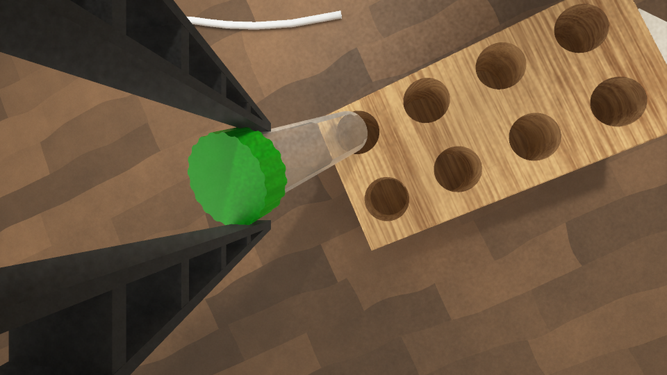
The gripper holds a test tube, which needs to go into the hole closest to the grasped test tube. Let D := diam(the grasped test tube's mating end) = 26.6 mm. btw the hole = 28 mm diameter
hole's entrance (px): (357, 132)
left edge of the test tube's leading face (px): (330, 132)
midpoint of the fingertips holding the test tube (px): (262, 176)
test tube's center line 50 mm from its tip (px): (311, 147)
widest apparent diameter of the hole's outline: 44 px
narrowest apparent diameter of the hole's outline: 42 px
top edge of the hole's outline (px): (357, 110)
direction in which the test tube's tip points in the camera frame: [0.40, -0.29, 0.87]
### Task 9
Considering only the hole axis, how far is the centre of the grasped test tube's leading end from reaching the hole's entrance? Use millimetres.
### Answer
Can't tell exactly when looking along the axis: probably 0 to 15 mm. A side view would help.
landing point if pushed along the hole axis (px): (349, 133)
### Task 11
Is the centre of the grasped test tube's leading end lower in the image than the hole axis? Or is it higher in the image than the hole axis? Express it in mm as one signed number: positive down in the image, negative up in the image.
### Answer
0.8
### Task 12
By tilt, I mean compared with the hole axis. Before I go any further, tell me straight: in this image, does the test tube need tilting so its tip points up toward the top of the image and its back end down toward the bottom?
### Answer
No
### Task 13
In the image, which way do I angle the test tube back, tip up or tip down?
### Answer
Tip down
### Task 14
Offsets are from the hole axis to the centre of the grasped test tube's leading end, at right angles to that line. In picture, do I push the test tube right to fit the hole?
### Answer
Yes
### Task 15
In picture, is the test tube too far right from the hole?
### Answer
No
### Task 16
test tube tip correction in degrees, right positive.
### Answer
-13.4
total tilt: 21.8°
